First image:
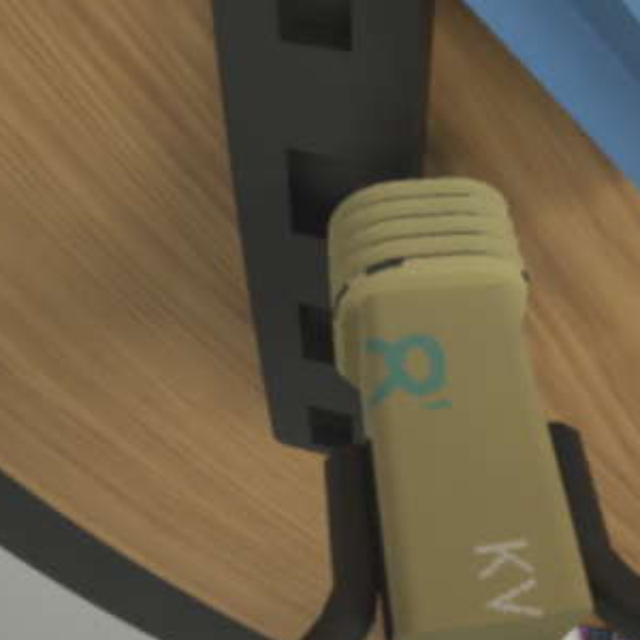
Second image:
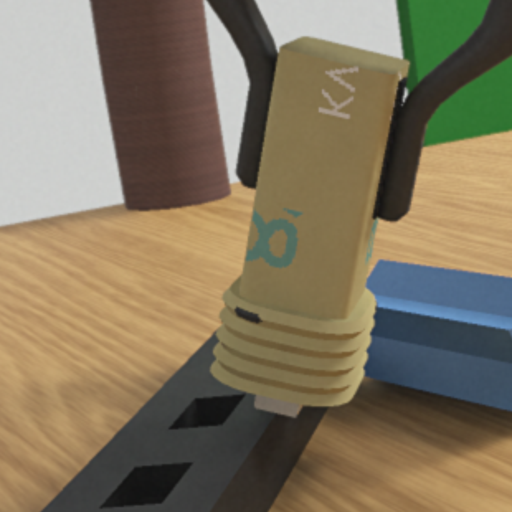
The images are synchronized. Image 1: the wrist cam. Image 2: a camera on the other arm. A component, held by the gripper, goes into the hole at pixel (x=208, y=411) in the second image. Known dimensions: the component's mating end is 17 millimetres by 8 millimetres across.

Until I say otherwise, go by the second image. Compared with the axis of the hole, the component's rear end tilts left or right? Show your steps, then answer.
Tip at [284, 398]
50 mm back along its center line: [331, 137]
If it were straight, that would be at [240, 130]
The difference has a component of 87.7 px right
At about 5.7 px/mm, that's 87.7 / 5.7 = 15.4 mm
Its rear end leans asin(15.4 / 50) = 18° that way, so its tip points left
So: right
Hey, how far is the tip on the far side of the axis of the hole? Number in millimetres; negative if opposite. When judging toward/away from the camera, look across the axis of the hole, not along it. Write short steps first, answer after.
The second image: tip at [284, 398], hole at [208, 411]
The first image: tip at [412, 227], hole at [319, 198]
Let g be the gap along the axis, d the offset away from the second image's camera, and s the offset to the right in the second image
s ≈ 14.4 mm
In the second image it looks -0.1 mm out along the axis: 0.96 g + 0.27 d - 0.01 s = -0.1
In the first image it looks -1.2 mm out along the axis: 0.75 g - 0.56 d - 0.36 s = -1.2
Solving: g = 1.5 mm, d = -5.1 mm
So: -5.1
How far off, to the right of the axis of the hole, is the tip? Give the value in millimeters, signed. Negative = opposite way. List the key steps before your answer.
Tip at [284, 398], hole at [208, 411]
Gap along the axis ≈ 1.5 mm
Pushed straight in, it lands at [285, 406]
Its miss has a component of 77.3 px right
Scale that way ≈ 5.36 px/mm
Offset = 77.3 / 5.36 = 14.4 mm
So: 14.4
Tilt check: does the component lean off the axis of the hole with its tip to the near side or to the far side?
far side
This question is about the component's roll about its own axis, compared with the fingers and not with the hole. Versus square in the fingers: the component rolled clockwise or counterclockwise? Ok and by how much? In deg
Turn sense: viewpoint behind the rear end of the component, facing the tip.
0 degrees
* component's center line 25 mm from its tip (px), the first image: [435, 363]
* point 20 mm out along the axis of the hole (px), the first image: [279, 294]
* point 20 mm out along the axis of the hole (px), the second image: [189, 309]
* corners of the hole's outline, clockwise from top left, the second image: [194, 398], [246, 393], [222, 425], [167, 429]
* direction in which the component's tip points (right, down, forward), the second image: [-0.22, 0.91, 0.35]
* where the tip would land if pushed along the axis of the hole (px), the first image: [414, 220]
